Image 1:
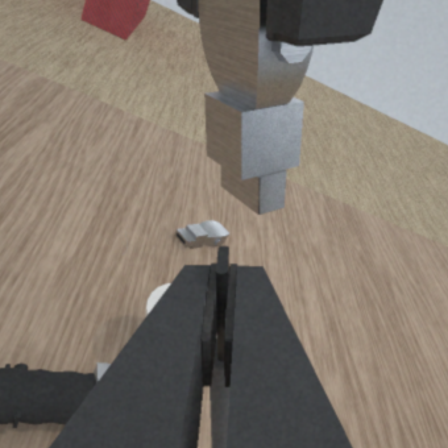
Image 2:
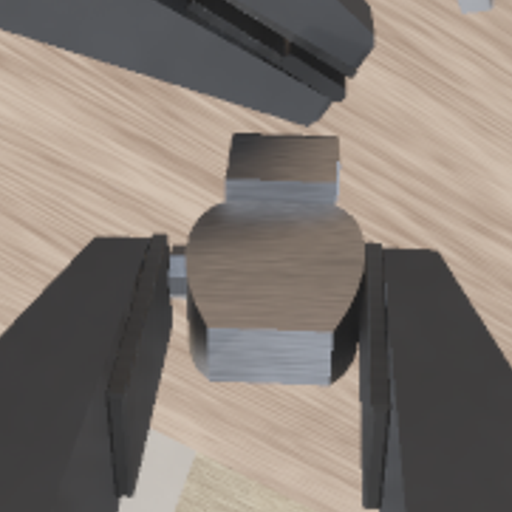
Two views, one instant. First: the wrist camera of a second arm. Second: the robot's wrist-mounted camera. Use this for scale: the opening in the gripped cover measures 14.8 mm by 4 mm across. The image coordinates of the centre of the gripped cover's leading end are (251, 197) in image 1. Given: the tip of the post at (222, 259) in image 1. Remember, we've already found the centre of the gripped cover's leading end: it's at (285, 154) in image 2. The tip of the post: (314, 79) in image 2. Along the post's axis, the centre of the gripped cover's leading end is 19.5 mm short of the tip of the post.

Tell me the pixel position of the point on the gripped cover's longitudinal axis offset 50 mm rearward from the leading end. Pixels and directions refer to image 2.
(272, 322)

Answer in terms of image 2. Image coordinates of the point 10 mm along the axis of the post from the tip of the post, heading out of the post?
(313, 101)

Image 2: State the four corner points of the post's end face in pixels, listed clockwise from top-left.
(288, 52), (349, 91), (339, 104), (278, 66)

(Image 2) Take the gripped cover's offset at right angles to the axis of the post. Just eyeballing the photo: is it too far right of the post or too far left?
It's too far left.

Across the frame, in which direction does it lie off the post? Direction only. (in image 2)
left

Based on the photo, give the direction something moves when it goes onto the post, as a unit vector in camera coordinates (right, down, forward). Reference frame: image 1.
[-0.02, 0.83, 0.55]

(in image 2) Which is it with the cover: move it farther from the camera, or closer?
Move it closer to the camera, 6.1 mm.

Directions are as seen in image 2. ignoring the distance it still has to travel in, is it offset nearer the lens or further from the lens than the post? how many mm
further from the lens, 6.1 mm

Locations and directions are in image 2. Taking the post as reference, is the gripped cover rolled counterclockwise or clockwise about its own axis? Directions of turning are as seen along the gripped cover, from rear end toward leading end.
Counterclockwise

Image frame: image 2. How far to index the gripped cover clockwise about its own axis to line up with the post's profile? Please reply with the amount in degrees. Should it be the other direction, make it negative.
+32

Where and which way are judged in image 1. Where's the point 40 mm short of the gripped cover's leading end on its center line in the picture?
(254, 23)

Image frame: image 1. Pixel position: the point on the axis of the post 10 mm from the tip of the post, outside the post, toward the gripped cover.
(222, 227)

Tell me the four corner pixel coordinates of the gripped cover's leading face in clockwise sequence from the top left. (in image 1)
(220, 186), (245, 180), (285, 208), (258, 216)

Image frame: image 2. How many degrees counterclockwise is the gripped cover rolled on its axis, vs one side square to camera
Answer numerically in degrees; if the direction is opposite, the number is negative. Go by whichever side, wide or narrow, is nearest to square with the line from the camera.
+3

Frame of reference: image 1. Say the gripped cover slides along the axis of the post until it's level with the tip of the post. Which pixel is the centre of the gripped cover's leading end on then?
(249, 260)

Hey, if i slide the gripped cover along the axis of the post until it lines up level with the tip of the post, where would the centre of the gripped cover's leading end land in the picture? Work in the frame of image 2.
(289, 107)

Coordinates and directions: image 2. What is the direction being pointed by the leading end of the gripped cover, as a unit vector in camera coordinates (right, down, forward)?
[0.03, -0.52, 0.86]
